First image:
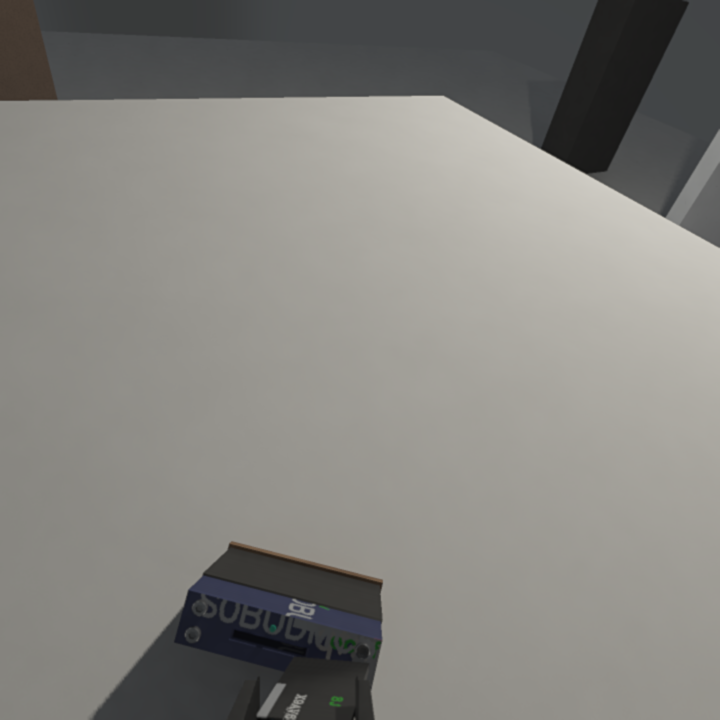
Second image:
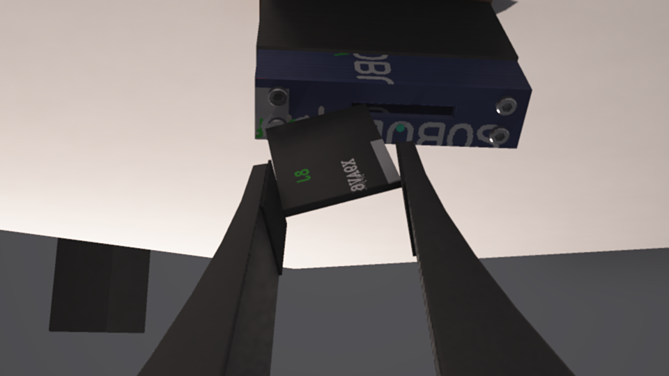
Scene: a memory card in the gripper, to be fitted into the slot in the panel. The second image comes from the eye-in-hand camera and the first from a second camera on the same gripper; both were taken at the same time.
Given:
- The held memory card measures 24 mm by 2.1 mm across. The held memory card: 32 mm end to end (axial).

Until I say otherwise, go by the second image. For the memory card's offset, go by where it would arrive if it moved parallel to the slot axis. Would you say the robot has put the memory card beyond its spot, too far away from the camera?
No
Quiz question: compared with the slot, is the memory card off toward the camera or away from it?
Toward it
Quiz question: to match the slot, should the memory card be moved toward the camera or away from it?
Away from it
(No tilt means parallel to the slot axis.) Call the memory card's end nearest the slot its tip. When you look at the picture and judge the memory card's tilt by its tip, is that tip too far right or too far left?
The tip is too far left.
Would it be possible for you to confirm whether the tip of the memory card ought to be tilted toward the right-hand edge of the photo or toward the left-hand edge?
It ought to be tilted toward the right-hand edge.
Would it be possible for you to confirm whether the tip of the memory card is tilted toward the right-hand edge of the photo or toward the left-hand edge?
It is tilted toward the left-hand edge.
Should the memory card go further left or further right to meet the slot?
right
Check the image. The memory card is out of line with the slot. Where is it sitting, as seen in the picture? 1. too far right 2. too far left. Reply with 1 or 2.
2
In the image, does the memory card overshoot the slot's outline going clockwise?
No.
